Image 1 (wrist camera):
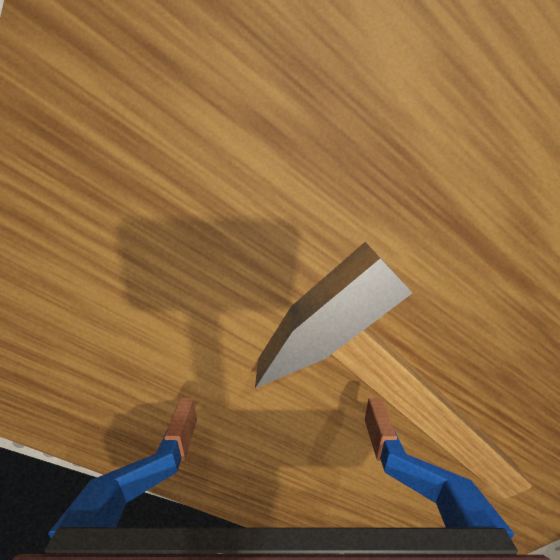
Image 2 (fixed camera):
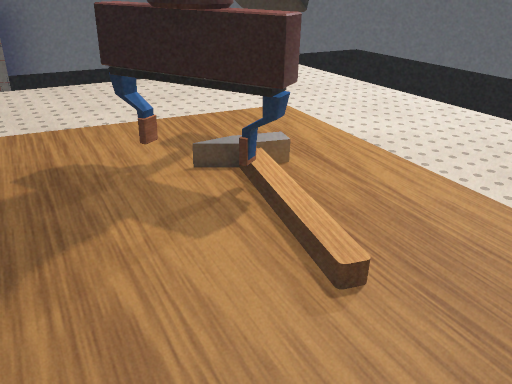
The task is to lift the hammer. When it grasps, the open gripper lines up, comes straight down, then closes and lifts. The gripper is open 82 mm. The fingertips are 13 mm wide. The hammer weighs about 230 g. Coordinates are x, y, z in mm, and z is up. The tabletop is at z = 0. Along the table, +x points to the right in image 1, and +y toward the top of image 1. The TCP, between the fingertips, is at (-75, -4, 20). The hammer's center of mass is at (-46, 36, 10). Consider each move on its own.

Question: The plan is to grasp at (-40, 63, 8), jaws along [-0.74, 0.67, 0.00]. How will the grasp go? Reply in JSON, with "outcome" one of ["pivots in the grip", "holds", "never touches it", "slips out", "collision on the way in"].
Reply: {"outcome": "holds"}

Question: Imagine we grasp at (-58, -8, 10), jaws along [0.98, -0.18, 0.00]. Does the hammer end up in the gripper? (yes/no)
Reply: no

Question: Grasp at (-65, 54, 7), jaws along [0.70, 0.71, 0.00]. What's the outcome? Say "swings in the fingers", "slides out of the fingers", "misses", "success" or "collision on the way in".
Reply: slides out of the fingers

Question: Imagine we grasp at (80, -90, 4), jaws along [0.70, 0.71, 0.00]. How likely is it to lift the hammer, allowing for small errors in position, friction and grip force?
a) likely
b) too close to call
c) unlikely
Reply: c

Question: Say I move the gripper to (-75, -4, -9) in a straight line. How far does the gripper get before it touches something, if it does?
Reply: About 6 mm

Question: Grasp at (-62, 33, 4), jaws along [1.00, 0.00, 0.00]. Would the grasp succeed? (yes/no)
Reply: yes

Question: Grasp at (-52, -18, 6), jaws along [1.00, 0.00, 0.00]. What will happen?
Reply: A finger hits the hammer on the way in.

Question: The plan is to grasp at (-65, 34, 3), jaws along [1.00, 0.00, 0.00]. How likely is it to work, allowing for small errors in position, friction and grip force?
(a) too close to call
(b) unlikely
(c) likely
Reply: a

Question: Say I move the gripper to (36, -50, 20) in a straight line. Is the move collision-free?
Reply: Yes.

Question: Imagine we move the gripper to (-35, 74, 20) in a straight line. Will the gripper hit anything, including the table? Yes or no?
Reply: No
